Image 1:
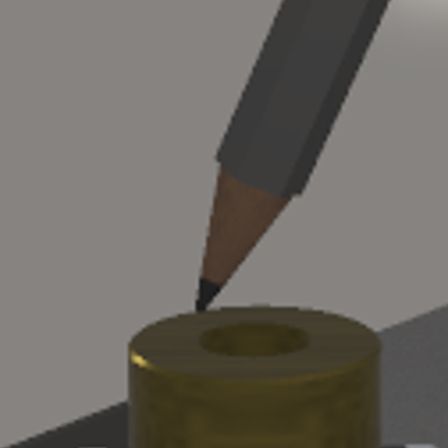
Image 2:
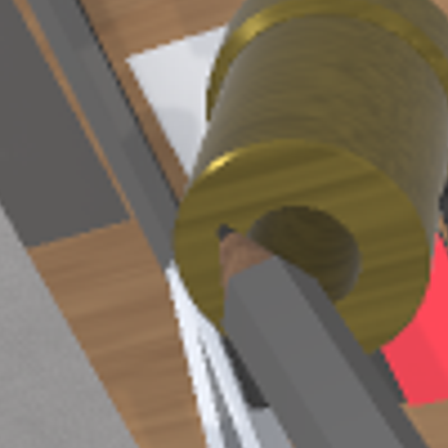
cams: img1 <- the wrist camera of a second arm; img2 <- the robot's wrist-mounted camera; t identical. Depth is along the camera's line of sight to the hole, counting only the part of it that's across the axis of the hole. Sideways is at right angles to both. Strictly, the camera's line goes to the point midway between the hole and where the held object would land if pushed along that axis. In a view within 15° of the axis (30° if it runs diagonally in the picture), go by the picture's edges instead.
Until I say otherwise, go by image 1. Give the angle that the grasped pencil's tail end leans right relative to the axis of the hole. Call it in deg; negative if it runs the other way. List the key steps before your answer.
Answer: Leading end at (199, 309)
30 mm back along its center line: (322, 30)
If it were straight, that would be at (192, 1)
The difference has a component of 128.6 px right
At about 10.8 px/mm, that's 128.6 / 10.8 = 11.9 mm
Its tail end leans asin(11.9 / 30) = 23° that way, so its leading end points left
So: 23

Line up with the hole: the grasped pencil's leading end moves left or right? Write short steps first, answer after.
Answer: Leading end at (199, 309), hole at (254, 339)
Gap along the axis ≈ 1.4 mm
Pushed straight in, it lands at (199, 323)
Its miss has a component of 54.6 px left
Scale that way ≈ 10.51 px/mm
Offset = 54.6 / 10.51 = 5.2 mm
So: right

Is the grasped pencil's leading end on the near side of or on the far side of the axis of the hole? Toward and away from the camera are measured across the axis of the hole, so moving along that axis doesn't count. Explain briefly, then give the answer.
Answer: Image 1: leading end at (199, 309), hole at (254, 339)
Image 2: leading end at (222, 229), hole at (301, 258)
Let g be the gap along the axis, d the offset away from image 1's camera, and s the offset to the right in image 1
s ≈ -5.2 mm
In image 1 it looks 2.9 mm out along the axis: 0.96 g + 0.29 d + 0.01 s = 2.9
In image 2 it looks -0.6 mm out along the axis: 0.51 g - 0.7 d - 0.5 s = -0.6
Solving: g = 1.4 mm, d = 5.6 mm
So: far side

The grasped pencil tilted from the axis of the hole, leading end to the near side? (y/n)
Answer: no

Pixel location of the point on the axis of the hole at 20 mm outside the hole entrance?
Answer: (251, 128)

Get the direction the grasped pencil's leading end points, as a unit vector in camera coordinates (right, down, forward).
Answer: [-0.39, 0.89, 0.24]

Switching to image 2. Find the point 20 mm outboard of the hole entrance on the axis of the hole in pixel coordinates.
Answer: (272, 374)

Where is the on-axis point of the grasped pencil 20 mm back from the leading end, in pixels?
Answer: (287, 331)

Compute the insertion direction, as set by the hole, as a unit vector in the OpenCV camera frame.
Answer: [0.00, -0.62, 0.79]

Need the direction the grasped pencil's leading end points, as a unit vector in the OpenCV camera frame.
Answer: [-0.41, -0.55, 0.72]

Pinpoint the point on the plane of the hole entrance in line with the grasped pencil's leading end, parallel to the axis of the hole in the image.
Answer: (225, 221)
